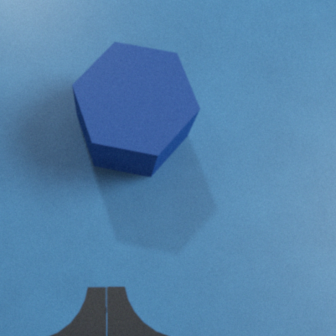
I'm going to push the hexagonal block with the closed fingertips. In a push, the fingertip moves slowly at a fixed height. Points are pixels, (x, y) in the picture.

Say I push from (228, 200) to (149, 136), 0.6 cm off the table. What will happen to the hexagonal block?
It slides along with almost no turn.
